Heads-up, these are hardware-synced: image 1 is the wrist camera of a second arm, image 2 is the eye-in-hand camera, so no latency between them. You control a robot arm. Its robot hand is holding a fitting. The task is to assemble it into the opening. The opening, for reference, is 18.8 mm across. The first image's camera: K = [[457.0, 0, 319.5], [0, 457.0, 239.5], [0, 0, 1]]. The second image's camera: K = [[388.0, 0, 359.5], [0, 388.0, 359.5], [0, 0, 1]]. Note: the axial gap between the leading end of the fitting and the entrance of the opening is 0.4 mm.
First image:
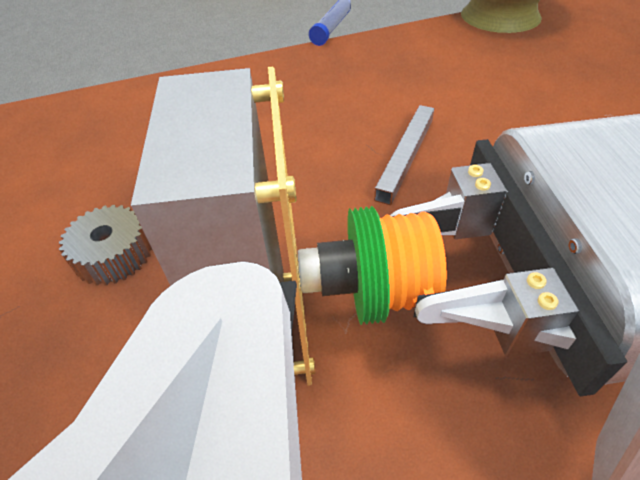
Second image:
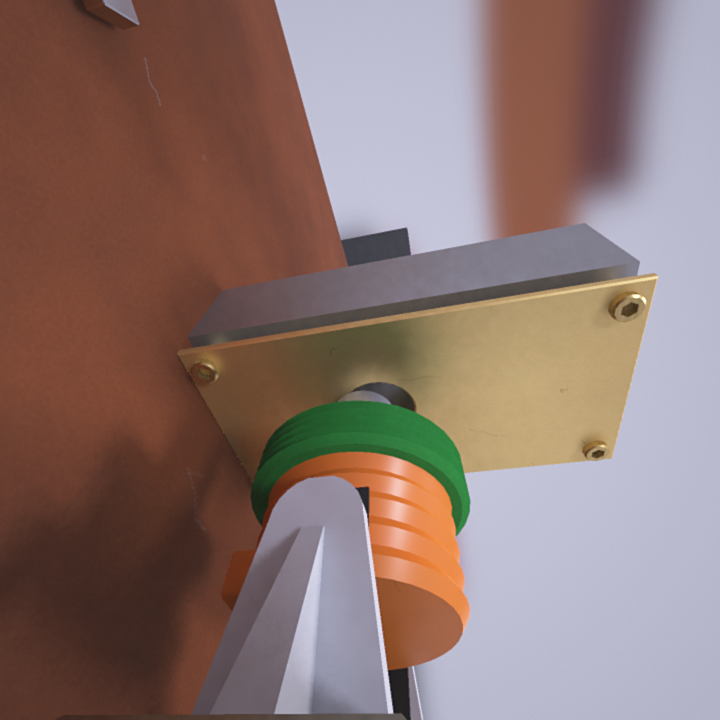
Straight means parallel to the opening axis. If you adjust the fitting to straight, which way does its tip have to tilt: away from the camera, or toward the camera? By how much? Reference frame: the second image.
Toward the camera, 2.0 degrees
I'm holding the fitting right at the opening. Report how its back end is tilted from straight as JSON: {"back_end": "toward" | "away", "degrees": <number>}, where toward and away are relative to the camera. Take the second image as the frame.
{"back_end": "toward", "degrees": 2.0}
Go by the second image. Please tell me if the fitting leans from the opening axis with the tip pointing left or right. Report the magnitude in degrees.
Right, 0.1°
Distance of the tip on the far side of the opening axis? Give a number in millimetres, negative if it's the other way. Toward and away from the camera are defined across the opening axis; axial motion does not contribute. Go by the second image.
0.7
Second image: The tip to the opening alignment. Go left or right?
Right
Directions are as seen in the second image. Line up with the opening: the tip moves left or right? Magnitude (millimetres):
Right, 3.9 mm
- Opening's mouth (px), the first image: (297, 264)
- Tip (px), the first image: (299, 271)
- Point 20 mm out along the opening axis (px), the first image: (351, 258)
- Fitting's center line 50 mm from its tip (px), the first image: (431, 258)
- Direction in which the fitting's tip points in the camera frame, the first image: [-1.00, 0.09, -0.02]
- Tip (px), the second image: (363, 413)
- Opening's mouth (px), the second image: (378, 411)
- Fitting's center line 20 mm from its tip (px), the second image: (361, 474)
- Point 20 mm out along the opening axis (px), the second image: (379, 473)
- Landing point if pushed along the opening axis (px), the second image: (363, 412)
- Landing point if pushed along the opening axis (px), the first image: (298, 271)
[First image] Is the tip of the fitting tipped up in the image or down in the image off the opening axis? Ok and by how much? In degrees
Up, 1.4°
